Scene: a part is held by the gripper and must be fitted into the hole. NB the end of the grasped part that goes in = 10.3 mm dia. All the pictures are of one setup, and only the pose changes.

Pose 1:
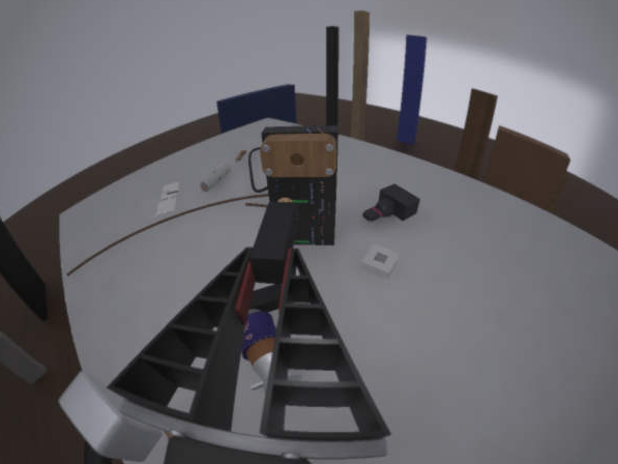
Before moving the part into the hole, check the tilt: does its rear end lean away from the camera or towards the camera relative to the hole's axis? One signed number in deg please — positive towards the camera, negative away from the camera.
0
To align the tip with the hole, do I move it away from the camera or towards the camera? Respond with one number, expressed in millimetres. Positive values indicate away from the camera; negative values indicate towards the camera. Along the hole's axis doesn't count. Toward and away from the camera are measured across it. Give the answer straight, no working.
-1
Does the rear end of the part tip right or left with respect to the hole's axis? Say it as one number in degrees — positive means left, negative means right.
1

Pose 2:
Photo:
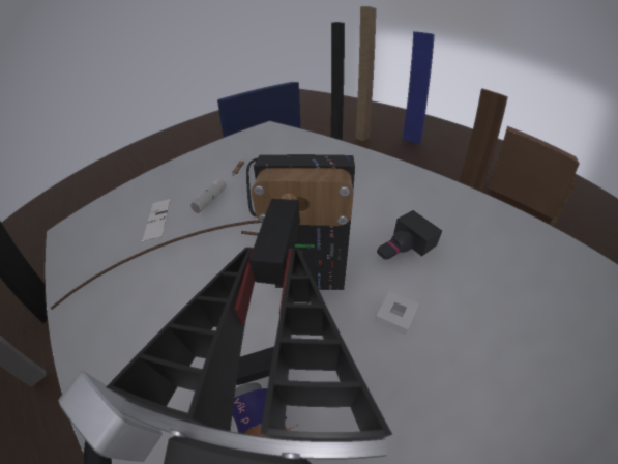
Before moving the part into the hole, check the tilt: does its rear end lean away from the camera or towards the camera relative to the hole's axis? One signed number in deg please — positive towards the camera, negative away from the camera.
-4
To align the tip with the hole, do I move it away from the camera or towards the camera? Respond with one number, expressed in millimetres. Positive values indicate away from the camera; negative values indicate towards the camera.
3
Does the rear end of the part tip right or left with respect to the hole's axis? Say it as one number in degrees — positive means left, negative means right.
2

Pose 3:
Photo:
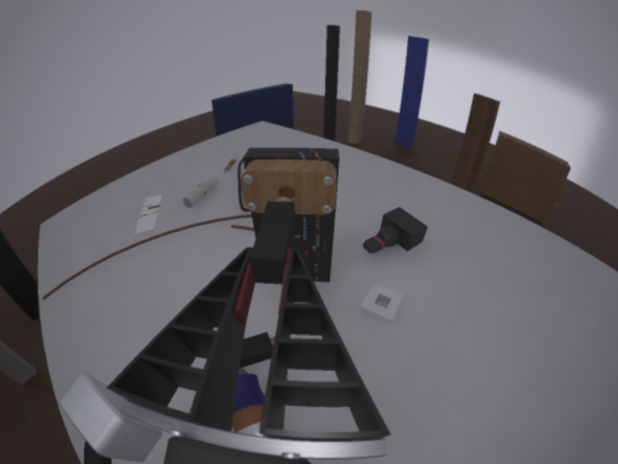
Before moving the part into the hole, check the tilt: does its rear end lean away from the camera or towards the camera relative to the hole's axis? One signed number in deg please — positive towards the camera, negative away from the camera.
0
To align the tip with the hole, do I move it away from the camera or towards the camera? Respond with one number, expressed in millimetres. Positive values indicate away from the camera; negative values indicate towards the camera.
0
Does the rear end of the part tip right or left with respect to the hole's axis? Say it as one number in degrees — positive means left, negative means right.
0

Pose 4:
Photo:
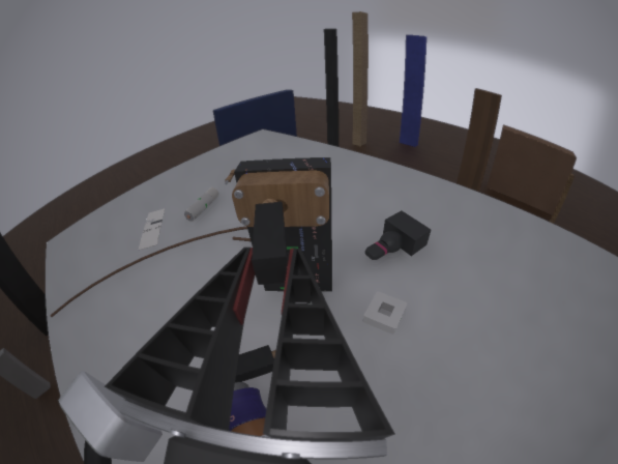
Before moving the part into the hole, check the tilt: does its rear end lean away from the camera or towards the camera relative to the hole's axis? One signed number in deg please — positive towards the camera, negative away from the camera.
4
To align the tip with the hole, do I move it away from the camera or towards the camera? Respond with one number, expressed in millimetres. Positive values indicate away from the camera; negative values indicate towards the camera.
2
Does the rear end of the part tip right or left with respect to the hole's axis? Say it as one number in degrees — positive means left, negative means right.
-10

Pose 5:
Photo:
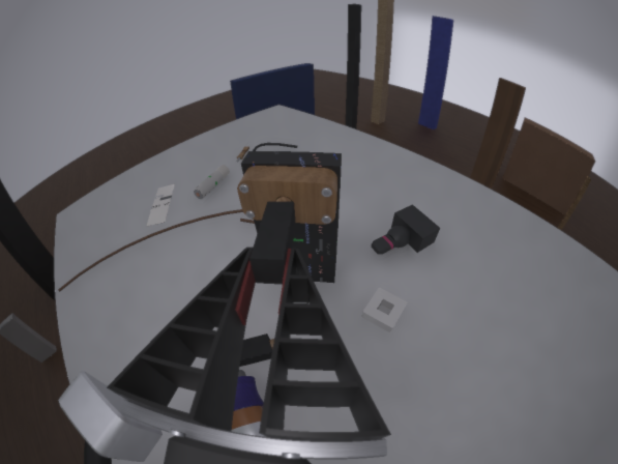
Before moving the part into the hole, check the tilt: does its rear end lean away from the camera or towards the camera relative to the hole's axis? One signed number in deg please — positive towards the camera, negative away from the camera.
6
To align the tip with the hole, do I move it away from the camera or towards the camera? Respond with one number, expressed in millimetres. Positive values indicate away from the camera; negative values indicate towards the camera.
2
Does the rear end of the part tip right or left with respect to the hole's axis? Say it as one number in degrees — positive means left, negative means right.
-3

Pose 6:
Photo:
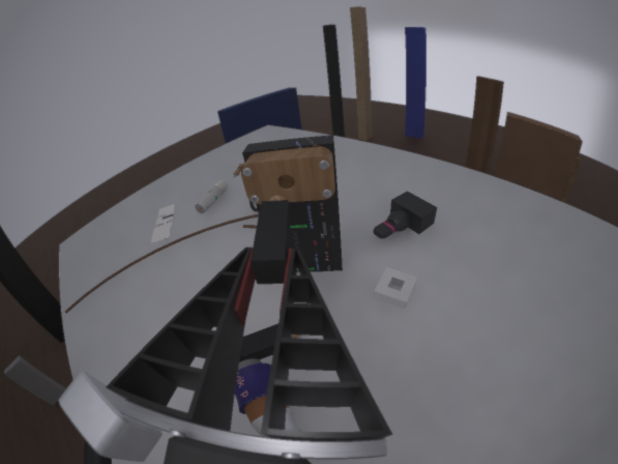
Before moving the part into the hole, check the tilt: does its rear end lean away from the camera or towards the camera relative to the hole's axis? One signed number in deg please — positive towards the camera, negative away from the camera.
0
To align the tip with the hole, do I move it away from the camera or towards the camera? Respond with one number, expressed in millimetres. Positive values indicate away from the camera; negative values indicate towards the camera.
-3
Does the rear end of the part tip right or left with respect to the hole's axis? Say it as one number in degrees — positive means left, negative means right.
-5

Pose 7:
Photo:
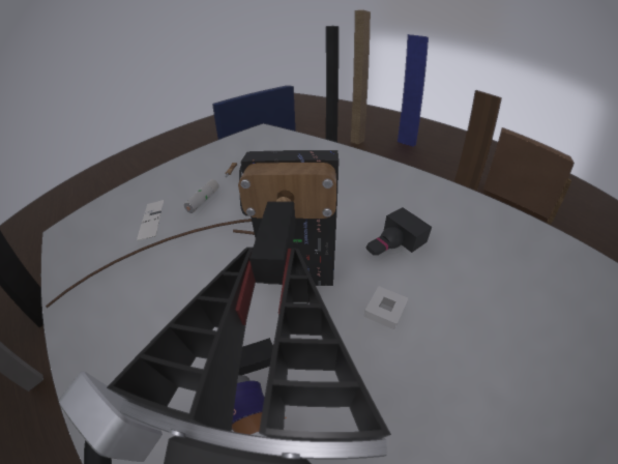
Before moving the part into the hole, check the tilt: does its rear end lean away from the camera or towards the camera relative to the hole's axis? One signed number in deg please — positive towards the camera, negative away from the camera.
0
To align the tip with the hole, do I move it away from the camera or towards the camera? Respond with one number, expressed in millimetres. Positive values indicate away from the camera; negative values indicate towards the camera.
0
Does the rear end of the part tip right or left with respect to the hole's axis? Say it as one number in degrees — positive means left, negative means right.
0

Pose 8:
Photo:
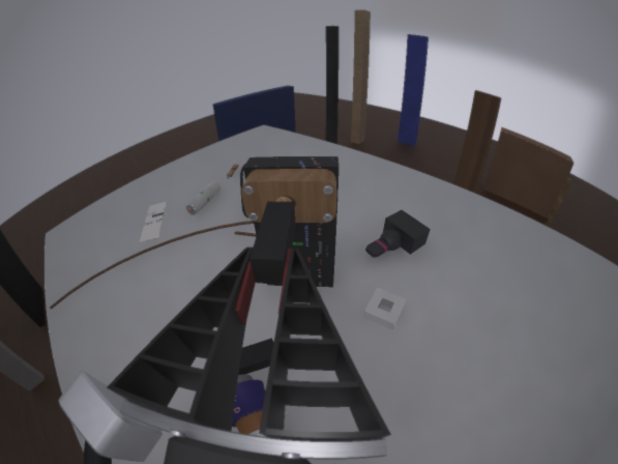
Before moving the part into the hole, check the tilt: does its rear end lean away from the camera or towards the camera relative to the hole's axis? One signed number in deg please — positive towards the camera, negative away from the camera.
0
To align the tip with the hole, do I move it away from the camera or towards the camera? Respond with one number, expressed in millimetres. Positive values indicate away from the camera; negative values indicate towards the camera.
6
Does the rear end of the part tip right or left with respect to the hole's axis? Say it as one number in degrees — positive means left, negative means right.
0
